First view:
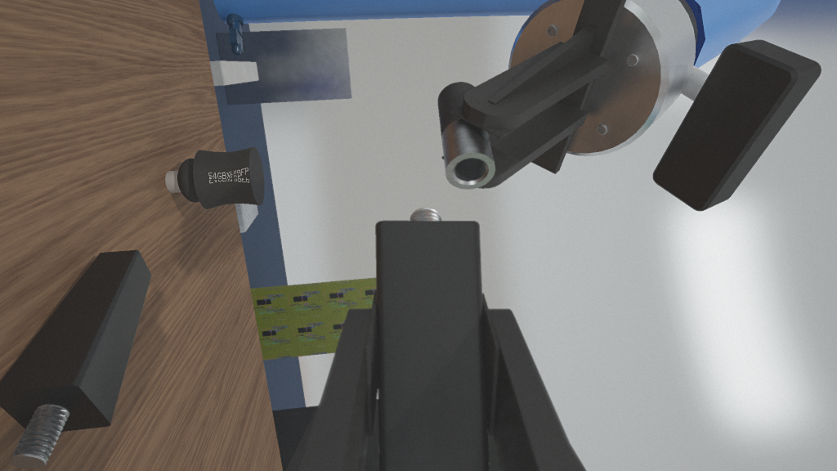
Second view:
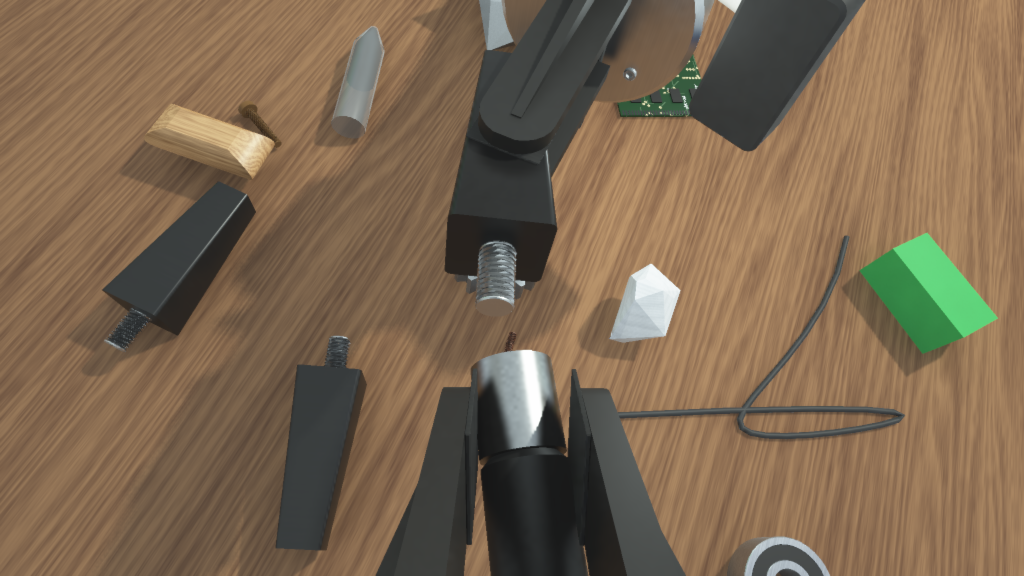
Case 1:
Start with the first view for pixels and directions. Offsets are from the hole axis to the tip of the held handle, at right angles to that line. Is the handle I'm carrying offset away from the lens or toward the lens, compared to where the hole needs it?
It's offset toward the lens.
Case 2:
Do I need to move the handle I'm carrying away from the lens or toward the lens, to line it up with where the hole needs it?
I need to move it away from the lens.
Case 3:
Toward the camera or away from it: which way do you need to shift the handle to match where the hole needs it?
Away
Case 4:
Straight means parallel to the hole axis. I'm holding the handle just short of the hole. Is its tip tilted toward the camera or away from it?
Away from the camera.
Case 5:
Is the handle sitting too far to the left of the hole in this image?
Yes
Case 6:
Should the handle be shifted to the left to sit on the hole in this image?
No
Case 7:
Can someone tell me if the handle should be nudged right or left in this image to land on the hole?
It should be nudged right.
